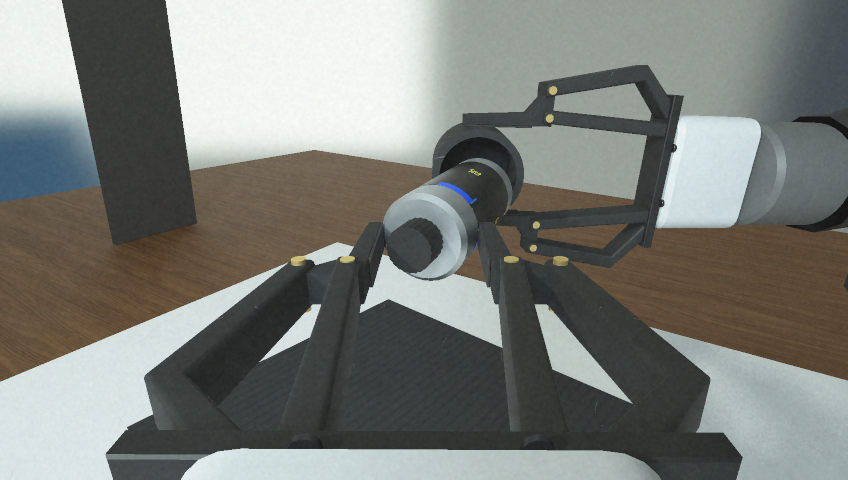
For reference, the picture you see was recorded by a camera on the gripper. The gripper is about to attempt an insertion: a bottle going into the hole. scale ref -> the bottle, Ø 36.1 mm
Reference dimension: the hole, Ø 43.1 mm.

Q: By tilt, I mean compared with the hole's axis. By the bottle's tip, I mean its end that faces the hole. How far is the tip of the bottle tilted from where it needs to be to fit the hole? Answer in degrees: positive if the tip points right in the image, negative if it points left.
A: +21°
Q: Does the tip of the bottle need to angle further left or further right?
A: Further left
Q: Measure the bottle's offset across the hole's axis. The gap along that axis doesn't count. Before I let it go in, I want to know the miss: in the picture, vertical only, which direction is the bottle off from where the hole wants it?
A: Down
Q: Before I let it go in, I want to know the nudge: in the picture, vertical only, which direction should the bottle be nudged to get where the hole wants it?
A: Up
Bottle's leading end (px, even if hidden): (479, 191)
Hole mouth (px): (477, 176)
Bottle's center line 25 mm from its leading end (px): (465, 203)
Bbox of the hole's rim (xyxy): [439, 137, 516, 212]
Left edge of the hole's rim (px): (439, 176)
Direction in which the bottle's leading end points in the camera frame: [0.37, -0.33, 0.87]
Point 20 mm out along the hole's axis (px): (481, 184)
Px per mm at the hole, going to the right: 1.8
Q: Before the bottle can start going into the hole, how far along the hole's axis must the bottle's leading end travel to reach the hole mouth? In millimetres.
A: Unclear when looking along the axis: about 0 to 20 mm. A side view would settle it.
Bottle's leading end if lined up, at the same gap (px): (480, 182)
